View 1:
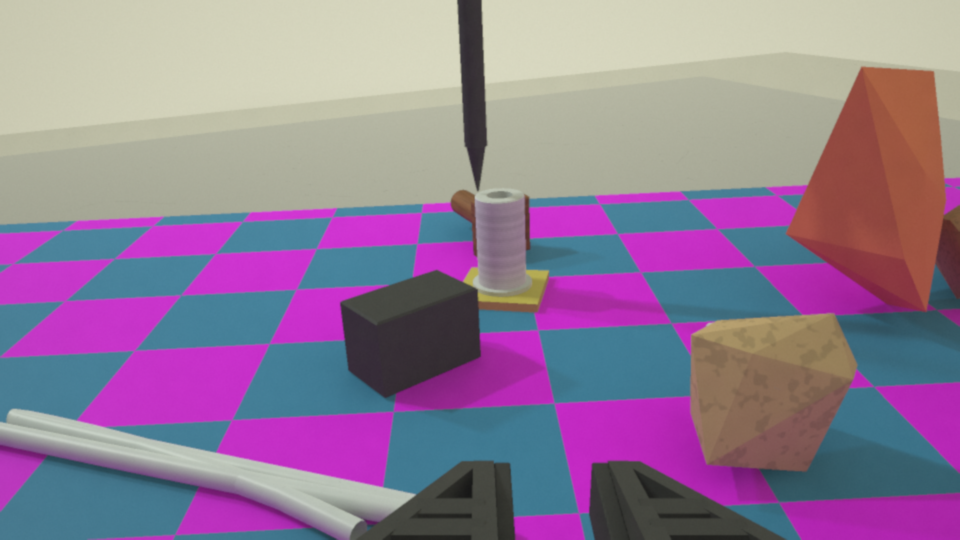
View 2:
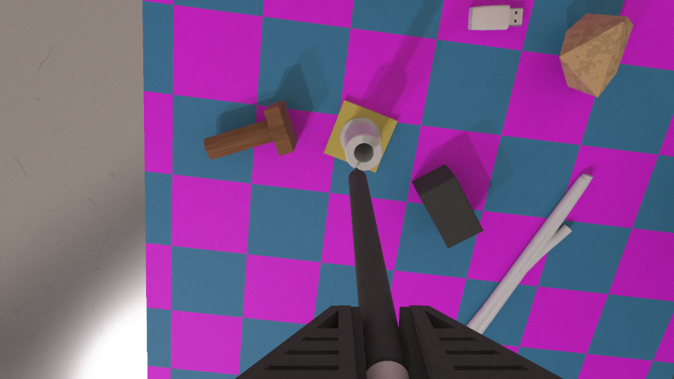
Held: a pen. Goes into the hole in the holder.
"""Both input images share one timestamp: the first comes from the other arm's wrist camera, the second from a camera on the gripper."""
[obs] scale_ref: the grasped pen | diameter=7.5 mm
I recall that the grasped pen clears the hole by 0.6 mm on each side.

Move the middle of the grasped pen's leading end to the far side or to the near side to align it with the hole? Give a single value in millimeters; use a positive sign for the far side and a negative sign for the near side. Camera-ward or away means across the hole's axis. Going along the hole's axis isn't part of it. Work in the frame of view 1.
-2.4

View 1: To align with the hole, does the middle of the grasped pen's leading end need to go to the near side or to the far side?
near side
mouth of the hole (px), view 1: [499, 194]
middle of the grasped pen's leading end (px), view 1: [477, 191]
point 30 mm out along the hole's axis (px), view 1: [496, 103]
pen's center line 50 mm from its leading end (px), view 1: [470, 35]
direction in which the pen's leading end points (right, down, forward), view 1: [0.04, 0.92, 0.38]
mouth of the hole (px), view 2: [363, 152]
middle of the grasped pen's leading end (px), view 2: [355, 168]
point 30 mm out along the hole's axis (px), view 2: [368, 172]
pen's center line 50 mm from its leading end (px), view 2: [361, 208]
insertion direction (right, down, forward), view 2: [0.00, -0.32, 0.95]
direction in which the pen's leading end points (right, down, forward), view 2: [0.00, -0.32, 0.95]
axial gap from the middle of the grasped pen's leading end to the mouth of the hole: 0.9 mm
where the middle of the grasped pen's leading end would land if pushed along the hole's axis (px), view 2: [355, 167]
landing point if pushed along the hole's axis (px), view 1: [478, 193]
